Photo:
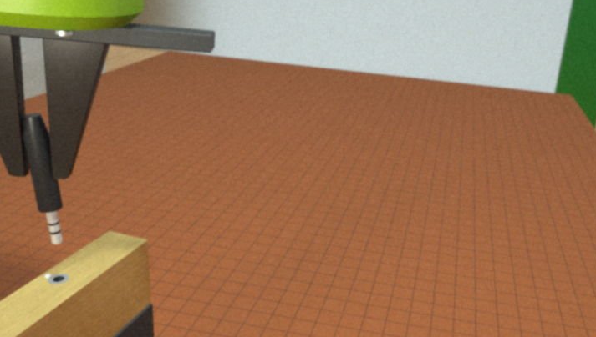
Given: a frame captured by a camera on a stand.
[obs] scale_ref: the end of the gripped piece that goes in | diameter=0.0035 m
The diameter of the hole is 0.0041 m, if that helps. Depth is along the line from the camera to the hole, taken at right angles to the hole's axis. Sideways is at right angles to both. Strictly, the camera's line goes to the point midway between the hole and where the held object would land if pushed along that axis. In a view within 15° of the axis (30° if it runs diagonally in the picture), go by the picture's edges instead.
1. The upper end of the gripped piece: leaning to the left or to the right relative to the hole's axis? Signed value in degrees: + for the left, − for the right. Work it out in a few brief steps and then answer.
Tip at [57, 242]
30 mm back along its center line: [42, 166]
If it were straight, that would be at [49, 166]
The difference has a component of 6.8 px to the left
At about 3.24 px/mm, that's 6.8 / 3.24 = 2.1 mm
Its upper end leans asin(2.1 / 30) = 4° that way, so its tip points to the right
Answer: 4
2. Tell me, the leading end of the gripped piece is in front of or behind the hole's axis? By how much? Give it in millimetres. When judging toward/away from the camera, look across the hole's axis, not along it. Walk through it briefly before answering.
Tip at [57, 242], hole at [58, 279]
Gap along the axis ≈ 18.2 mm
Pushed straight in, it lands at [61, 285]
Its miss has a component of 7.3 px toward the viewer
Scale that way ≈ 1.36 px/mm
Offset = 7.3 / 1.36 = 5.4 mm
Answer: In front, 5.4 mm
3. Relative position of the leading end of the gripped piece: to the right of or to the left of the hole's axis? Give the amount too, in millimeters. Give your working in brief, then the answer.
Tip at [57, 242], hole at [58, 279]
Gap along the axis ≈ 18.2 mm
Pushed straight in, it lands at [61, 285]
Its miss has a component of 2.6 px to the right
Scale that way ≈ 2.98 px/mm
Offset = 2.6 / 2.98 = 0.9 mm
Answer: Right, 0.9 mm
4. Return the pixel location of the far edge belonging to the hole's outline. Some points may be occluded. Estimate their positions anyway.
[58, 276]
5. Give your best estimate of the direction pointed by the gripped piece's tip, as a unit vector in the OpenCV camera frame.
[0.00, 0.94, 0.34]
